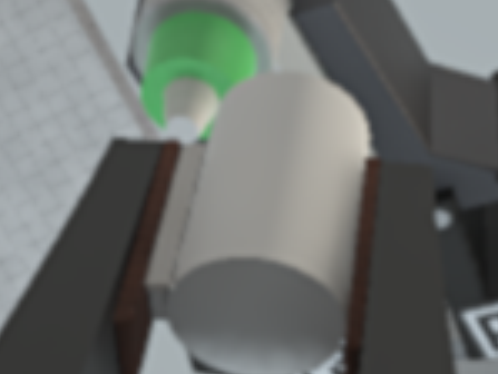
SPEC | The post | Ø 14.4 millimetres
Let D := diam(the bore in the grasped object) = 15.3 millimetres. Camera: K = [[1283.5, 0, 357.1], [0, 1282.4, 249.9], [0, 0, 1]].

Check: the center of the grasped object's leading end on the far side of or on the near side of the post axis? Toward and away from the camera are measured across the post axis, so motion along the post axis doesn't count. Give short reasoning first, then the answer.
Leading end at (291, 132), post at (182, 130)
Gap along the axis ≈ 6.0 mm
Pushed straight on, it lands at (296, 101)
Its miss has a component of 54.9 px to the near side
Scale that way ≈ 6.28 px/mm
Offset = 54.9 / 6.28 = 8.7 mm
=> near side

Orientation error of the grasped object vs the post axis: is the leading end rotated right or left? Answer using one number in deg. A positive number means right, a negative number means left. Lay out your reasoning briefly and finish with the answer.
Leading end at (291, 132)
30 mm back along its center line: (256, 319)
If it were straight, that would be at (258, 318)
The difference has a component of 1.7 px left
At about 9.86 px/mm, that's 1.7 / 9.86 = 0.2 mm
Its rear end leans asin(0.2 / 30) = 0° that way
=> 0
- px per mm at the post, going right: 8.1
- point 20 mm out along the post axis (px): (152, 241)
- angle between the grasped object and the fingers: 0 degrees
